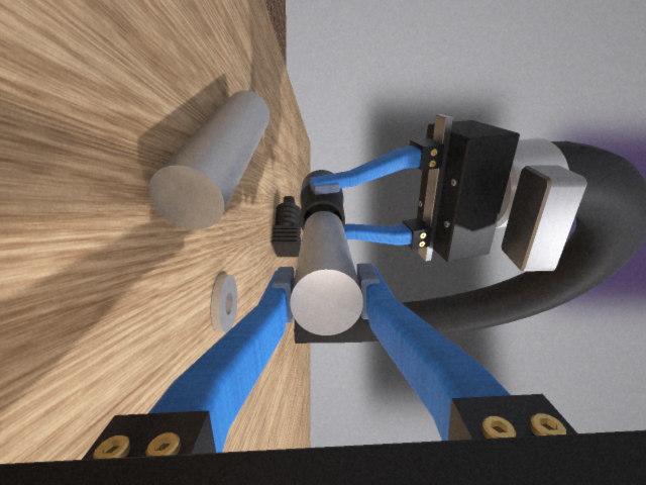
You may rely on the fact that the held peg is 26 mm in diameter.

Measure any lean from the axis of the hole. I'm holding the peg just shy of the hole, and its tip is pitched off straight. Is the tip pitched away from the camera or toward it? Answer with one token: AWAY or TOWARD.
AWAY
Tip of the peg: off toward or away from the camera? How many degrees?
Away, 13.9°
